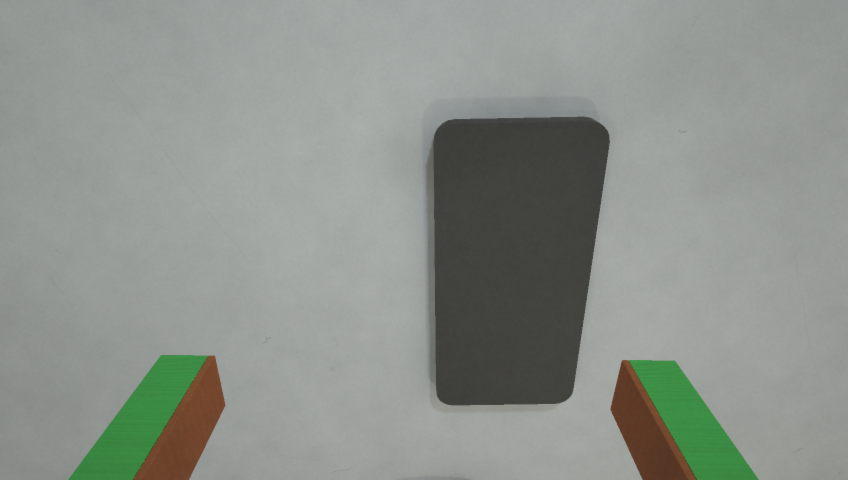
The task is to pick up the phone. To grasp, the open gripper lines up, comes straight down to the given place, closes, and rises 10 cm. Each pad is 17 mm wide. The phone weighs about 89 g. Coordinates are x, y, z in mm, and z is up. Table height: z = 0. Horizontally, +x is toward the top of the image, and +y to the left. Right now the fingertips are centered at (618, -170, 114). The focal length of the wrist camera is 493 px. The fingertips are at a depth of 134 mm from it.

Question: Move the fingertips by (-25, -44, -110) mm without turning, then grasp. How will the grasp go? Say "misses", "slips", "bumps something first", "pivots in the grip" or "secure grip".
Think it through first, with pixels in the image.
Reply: Open fingertips: (400, 266) and (617, 269)
Their height above the table: 4 mm
Way in: clear.
The fingers overlap it by 5 mm from their tips.
Width at the pads: 75 mm
Once gripped, the pads press on it head-on.
Weight: about 89 g
Center of mass: (510, 278), 6 mm horizontally from the middle of where it's gripped
The pads can hold that.
Answer: secure grip
